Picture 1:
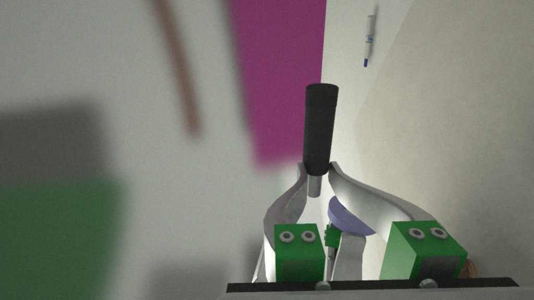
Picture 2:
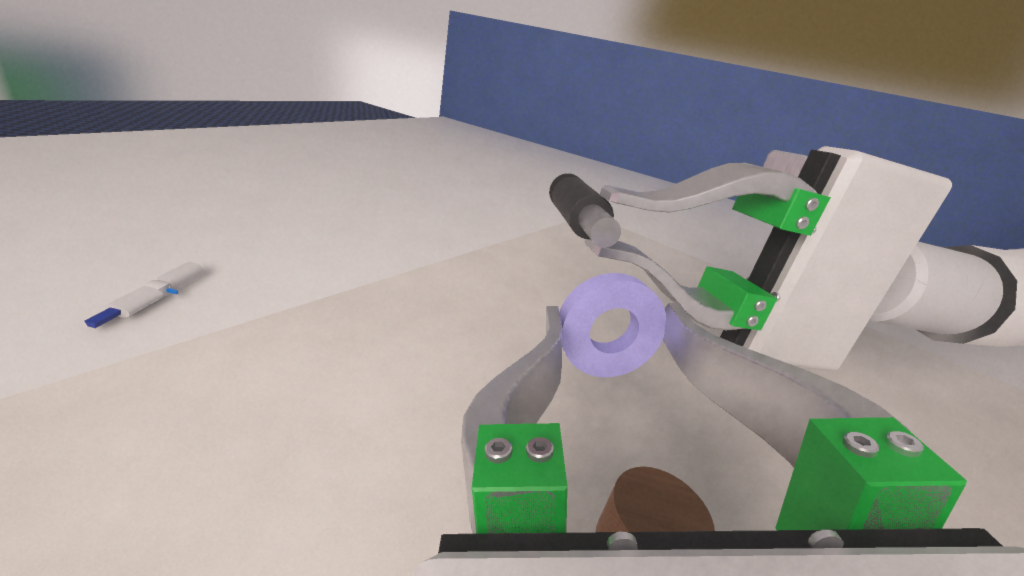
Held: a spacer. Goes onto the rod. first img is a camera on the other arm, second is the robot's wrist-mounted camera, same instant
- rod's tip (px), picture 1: [313, 192]
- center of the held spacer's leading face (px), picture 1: [355, 208]
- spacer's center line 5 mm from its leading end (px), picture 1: [354, 213]
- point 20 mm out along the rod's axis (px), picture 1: [311, 211]
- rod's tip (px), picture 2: [605, 232]
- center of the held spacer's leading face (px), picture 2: [607, 321]
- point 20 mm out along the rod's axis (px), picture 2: [621, 249]
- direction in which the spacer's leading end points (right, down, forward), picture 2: [-0.14, -0.38, 0.92]
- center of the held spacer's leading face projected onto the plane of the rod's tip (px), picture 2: [601, 311]
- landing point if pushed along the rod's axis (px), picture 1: [357, 199]
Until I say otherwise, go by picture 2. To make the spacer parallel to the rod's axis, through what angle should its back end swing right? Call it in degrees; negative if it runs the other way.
-4
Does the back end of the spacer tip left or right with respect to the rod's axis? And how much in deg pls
right, 4 degrees
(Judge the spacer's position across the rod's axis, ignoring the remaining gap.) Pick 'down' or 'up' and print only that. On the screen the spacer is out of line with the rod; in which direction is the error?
down
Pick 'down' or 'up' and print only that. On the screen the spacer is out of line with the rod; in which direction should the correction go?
up
